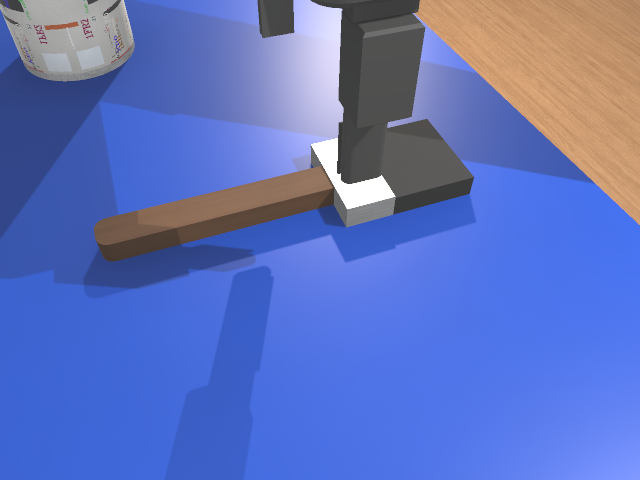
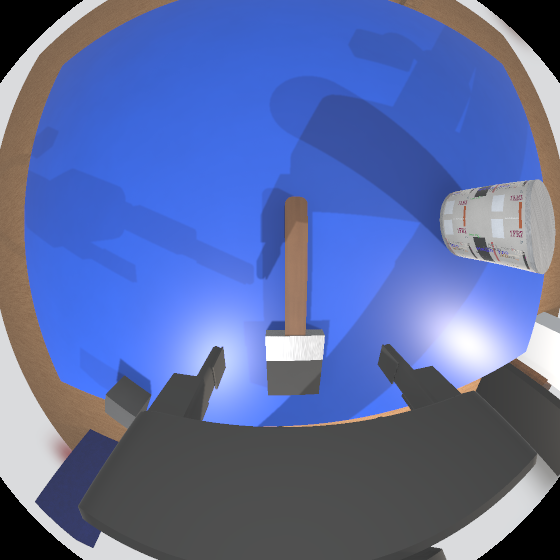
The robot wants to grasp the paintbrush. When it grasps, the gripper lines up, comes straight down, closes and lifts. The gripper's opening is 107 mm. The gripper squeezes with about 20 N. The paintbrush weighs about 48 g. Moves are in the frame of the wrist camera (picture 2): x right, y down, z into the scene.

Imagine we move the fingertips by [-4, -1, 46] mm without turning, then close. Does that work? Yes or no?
No
